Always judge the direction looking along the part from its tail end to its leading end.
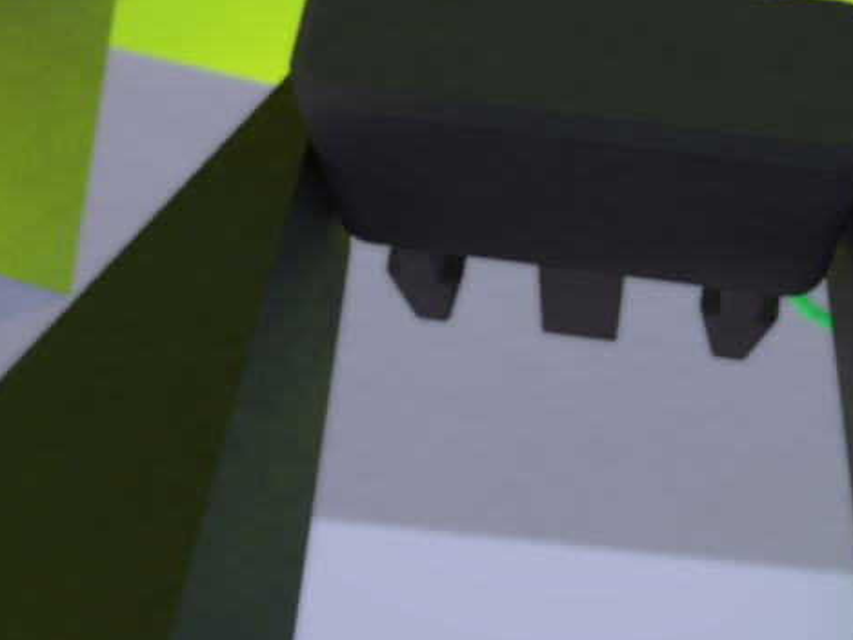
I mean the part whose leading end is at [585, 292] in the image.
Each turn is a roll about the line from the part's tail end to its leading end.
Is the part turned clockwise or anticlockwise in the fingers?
Clockwise
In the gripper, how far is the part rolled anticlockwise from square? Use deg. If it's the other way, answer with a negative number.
-7
